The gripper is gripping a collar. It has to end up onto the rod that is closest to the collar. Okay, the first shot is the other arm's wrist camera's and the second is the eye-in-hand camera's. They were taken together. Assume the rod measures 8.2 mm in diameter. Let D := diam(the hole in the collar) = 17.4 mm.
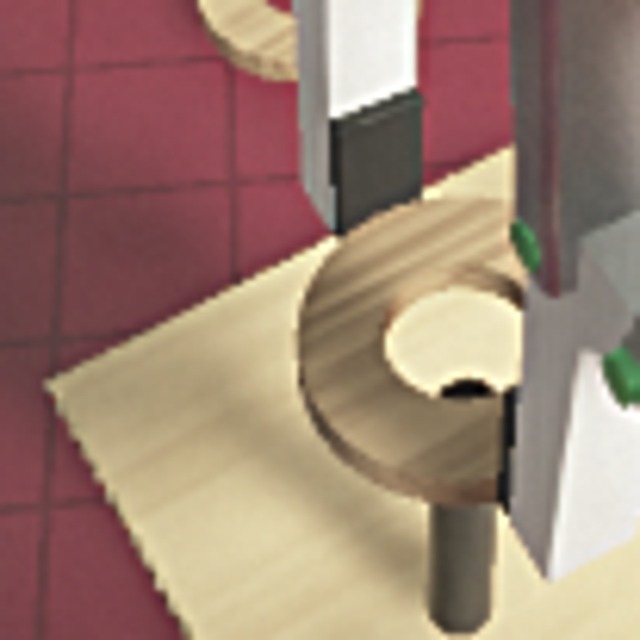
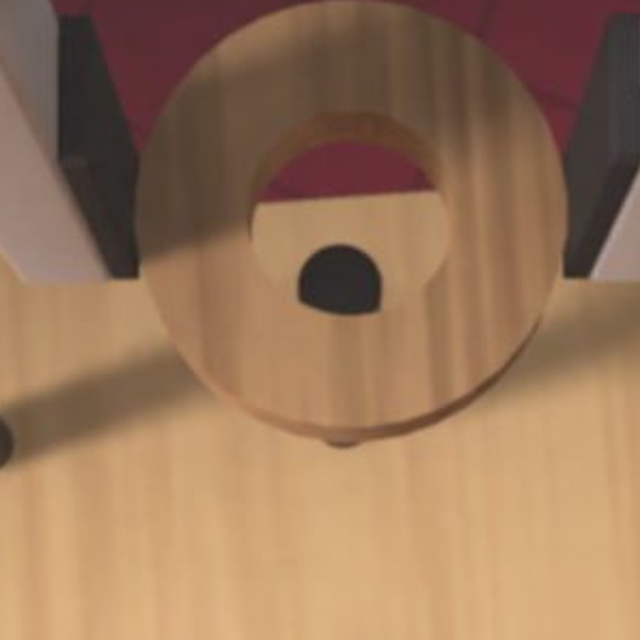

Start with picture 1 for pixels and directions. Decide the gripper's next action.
It's lined up and straight, so slide it straight on.
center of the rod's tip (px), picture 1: [468, 406]
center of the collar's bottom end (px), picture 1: [461, 355]
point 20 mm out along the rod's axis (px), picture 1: [473, 292]
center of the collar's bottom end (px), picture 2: [350, 238]
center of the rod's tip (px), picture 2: [339, 284]
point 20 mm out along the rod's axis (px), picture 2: [337, 173]
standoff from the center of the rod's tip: 8.2 mm
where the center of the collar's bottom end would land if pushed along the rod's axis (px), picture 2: [350, 279]
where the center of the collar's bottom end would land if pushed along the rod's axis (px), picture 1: [460, 400]
